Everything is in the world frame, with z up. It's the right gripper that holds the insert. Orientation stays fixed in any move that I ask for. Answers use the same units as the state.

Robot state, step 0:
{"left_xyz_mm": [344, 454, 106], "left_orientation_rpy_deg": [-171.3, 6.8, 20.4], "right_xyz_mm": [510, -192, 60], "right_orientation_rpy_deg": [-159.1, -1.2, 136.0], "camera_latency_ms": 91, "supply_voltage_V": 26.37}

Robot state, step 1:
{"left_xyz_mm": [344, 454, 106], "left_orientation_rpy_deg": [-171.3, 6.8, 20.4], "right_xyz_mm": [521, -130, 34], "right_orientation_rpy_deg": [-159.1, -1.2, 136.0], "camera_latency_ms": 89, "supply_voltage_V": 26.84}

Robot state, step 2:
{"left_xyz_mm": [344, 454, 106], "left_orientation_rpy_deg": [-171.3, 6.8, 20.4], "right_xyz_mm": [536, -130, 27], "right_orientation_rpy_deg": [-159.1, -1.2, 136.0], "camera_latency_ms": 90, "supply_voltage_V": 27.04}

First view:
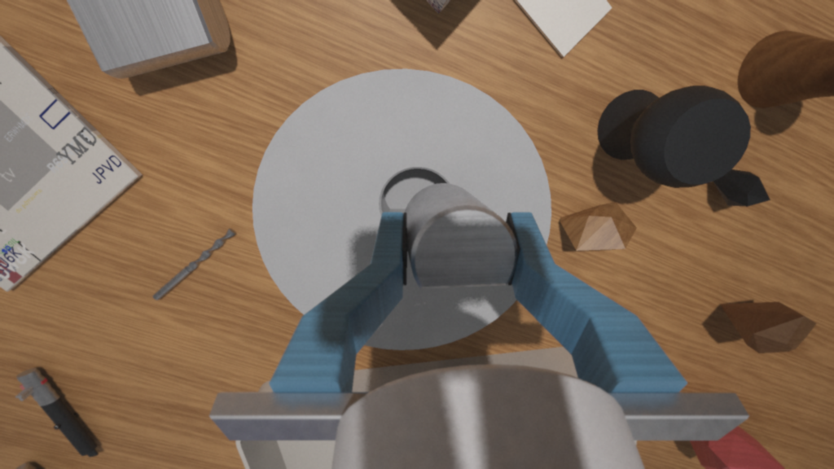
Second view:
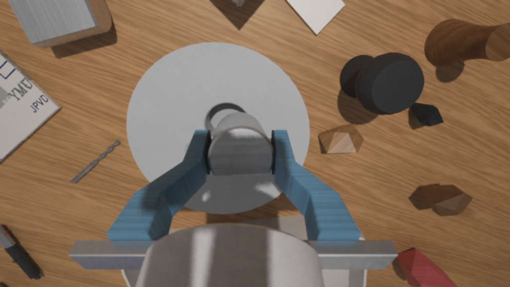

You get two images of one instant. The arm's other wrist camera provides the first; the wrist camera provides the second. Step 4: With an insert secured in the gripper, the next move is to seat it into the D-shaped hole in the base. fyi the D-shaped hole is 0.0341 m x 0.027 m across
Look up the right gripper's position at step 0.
[510, -192, 60]

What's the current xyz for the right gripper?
[536, -130, 27]

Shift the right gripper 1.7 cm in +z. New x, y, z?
[536, -130, 44]
